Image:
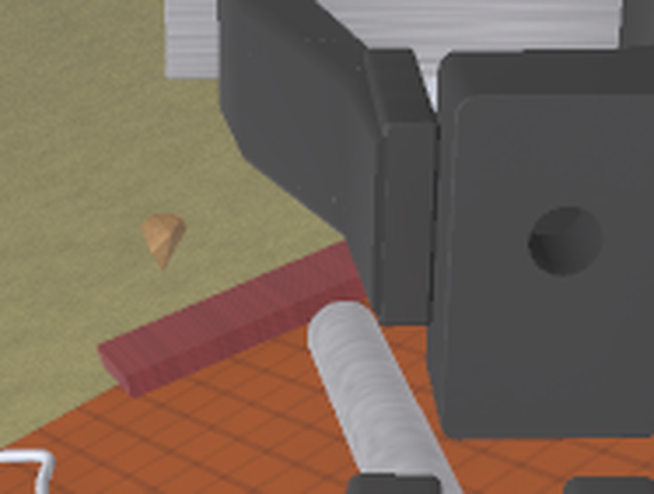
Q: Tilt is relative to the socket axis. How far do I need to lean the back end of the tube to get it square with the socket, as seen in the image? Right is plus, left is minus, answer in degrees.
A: -7.2°

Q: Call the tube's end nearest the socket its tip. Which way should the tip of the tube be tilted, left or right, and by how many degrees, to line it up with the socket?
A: Right, 7.2 degrees

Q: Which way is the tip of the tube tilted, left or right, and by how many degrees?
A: Left, 7.2 degrees

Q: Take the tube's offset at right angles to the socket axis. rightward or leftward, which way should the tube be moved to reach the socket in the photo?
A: rightward

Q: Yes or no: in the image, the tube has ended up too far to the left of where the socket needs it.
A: Yes

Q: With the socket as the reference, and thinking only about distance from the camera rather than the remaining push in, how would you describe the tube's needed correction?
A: Further from the camera

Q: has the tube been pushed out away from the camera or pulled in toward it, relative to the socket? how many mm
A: pulled in toward the camera, 7.5 mm
